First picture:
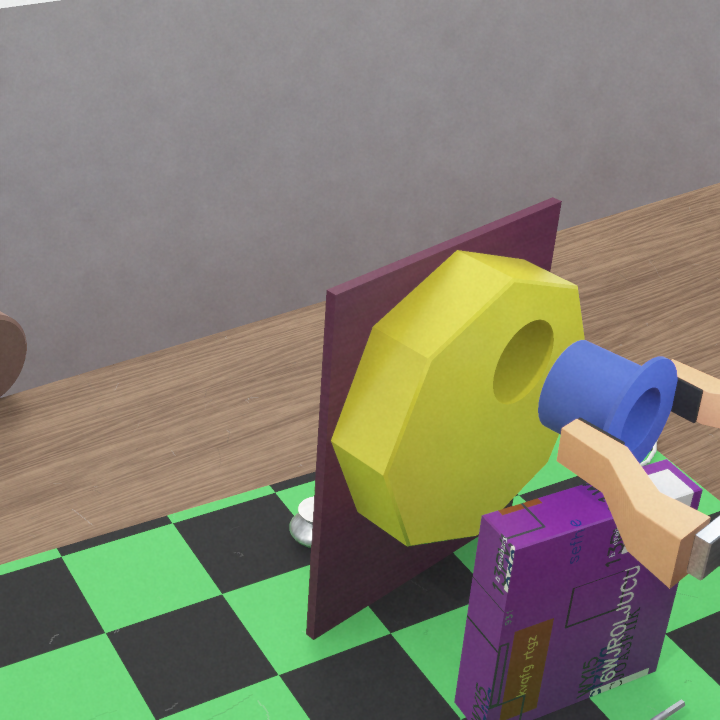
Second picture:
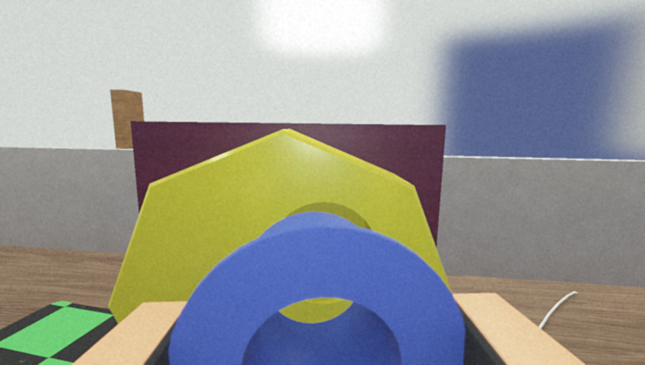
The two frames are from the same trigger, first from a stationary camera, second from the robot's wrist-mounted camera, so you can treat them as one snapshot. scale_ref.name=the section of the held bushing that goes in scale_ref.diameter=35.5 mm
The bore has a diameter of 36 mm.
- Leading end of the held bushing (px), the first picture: (566, 383)
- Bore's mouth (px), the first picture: (523, 362)
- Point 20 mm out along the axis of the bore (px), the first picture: (564, 384)
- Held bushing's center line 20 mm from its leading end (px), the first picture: (612, 406)
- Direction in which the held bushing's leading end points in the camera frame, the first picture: [-0.74, -0.39, 0.55]
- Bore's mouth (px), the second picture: (323, 254)
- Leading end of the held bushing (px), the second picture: (313, 278)
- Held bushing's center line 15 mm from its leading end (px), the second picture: (316, 310)
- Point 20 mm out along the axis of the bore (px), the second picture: (325, 284)
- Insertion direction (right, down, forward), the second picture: [-0.02, -0.17, 0.98]
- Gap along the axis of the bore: 22.8 mm
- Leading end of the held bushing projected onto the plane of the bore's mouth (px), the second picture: (314, 245)
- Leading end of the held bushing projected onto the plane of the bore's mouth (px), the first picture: (519, 358)

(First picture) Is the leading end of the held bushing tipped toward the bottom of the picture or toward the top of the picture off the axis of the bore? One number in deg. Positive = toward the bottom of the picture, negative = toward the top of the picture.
2

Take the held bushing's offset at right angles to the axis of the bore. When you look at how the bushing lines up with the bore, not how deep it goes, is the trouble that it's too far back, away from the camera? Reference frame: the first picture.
No

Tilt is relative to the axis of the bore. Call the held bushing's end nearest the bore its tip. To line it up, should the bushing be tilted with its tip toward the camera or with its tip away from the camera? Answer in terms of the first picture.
Tilt it 2° with its tip away from the camera.

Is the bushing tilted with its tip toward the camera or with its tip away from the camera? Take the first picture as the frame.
It's tilted 2° with its tip toward the camera.
